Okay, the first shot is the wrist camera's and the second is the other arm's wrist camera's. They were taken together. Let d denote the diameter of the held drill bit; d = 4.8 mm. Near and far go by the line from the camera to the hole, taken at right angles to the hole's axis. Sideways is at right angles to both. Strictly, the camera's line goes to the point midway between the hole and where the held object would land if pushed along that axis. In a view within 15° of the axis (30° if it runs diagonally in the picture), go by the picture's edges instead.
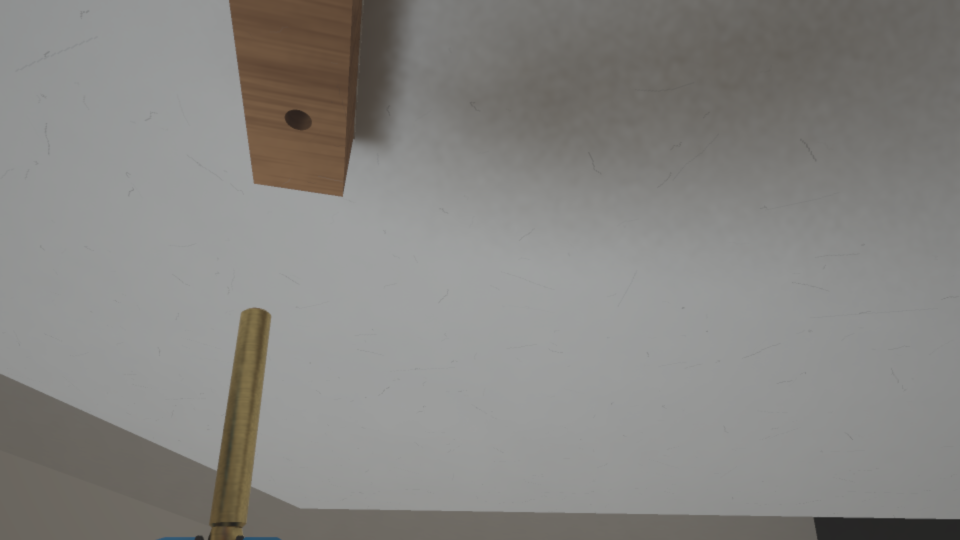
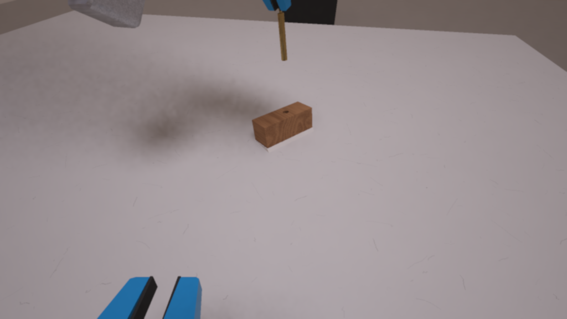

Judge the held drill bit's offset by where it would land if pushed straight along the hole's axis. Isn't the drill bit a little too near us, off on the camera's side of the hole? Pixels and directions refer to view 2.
No
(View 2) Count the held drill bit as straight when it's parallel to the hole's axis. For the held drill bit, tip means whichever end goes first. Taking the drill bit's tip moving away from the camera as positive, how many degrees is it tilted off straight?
-6°
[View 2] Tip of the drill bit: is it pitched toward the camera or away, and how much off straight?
Toward, 6°
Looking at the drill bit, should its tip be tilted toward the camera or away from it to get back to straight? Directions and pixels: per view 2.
away
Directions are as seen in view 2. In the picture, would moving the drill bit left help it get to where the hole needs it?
Yes
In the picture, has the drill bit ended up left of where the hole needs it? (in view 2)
No
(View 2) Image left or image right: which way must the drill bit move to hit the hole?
Image left
